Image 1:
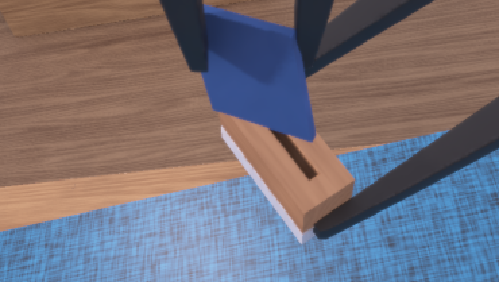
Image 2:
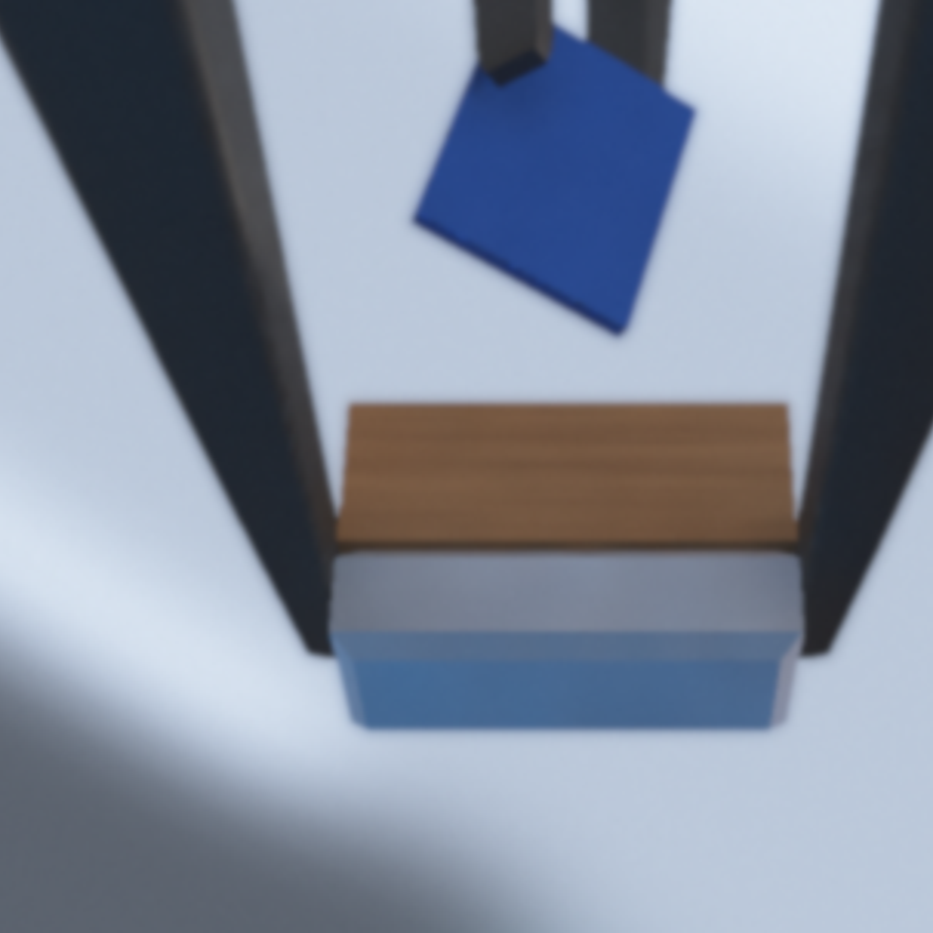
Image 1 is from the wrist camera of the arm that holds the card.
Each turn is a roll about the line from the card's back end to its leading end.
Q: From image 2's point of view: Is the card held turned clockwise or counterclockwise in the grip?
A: Counterclockwise

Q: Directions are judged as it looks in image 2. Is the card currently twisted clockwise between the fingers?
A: No

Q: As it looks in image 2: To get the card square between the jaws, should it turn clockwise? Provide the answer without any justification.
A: Yes

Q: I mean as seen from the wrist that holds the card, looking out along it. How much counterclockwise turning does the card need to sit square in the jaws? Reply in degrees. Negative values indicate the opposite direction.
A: 29
